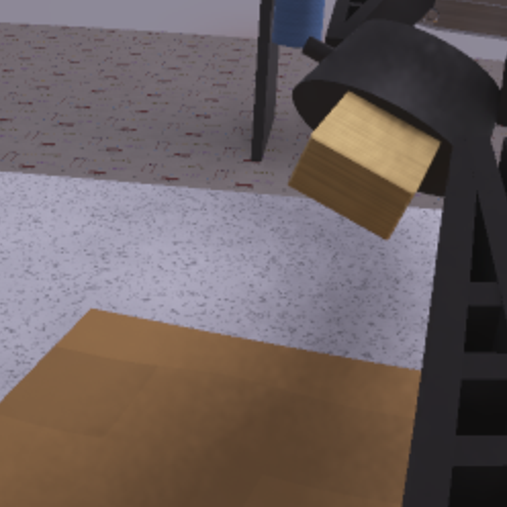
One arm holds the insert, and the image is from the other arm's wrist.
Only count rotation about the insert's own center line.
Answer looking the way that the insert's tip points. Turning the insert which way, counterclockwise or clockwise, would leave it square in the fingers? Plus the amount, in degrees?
21° clockwise

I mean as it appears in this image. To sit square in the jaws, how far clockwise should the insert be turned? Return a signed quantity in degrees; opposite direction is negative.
-21

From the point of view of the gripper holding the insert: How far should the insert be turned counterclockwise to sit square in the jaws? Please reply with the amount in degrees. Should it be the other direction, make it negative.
-21

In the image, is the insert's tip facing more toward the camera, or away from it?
toward

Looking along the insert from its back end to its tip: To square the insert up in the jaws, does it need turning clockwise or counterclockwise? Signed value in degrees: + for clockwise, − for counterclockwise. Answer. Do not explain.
+21
